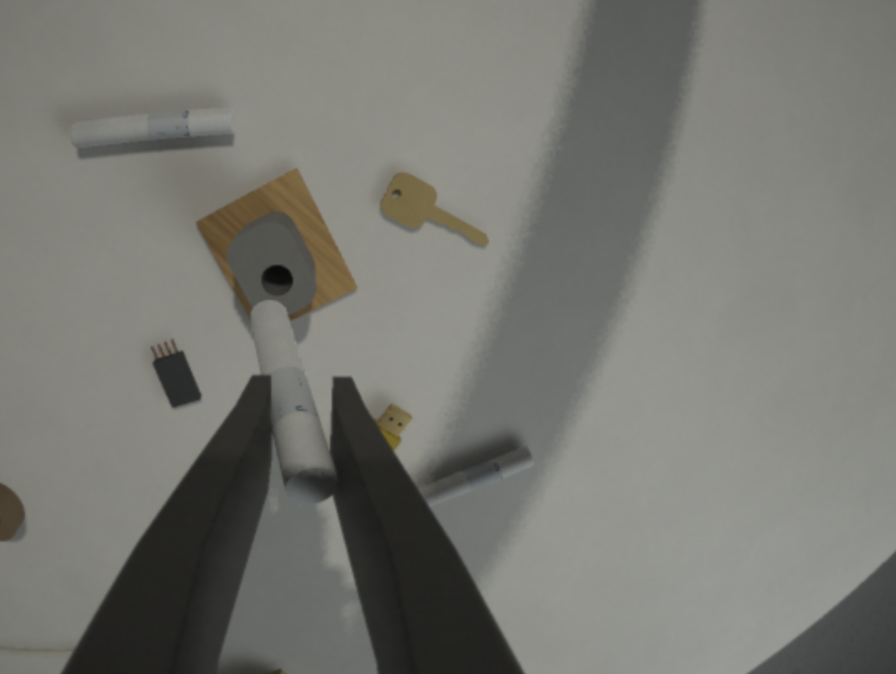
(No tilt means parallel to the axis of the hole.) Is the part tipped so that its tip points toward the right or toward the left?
Its tip points toward the left.
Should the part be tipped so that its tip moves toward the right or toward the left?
Its tip should move toward the right.
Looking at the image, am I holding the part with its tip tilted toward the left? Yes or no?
Yes
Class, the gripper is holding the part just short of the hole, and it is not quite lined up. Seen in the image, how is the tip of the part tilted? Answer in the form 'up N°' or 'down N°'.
up 14°
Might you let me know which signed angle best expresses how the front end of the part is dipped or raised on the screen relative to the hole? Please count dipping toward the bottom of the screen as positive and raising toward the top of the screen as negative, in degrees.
-14°
